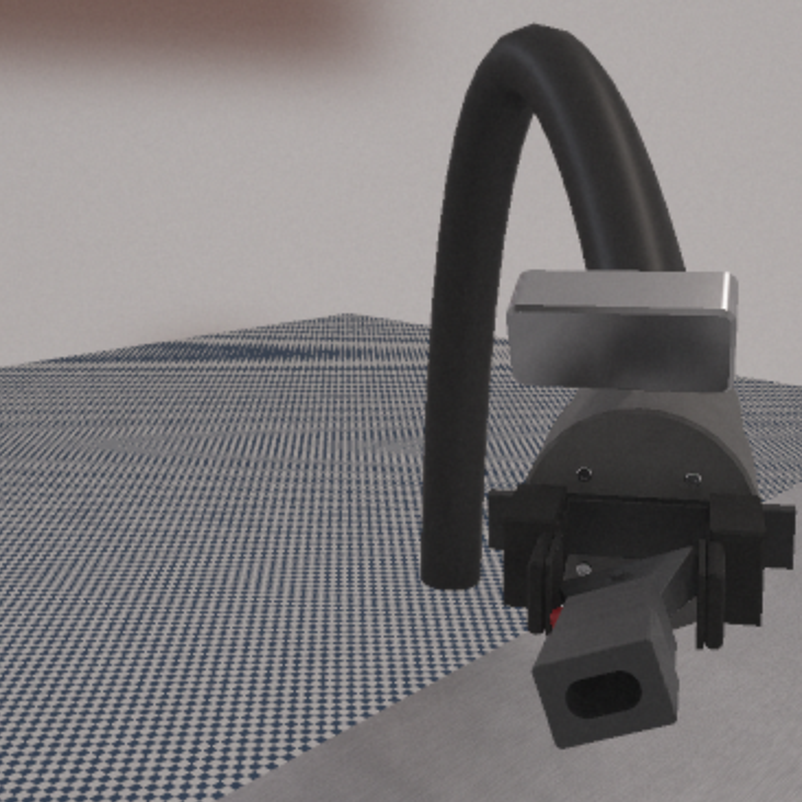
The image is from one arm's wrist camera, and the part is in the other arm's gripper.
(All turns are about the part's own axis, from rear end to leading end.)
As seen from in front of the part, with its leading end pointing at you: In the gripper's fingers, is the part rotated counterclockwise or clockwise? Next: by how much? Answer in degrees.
counterclockwise, 19°
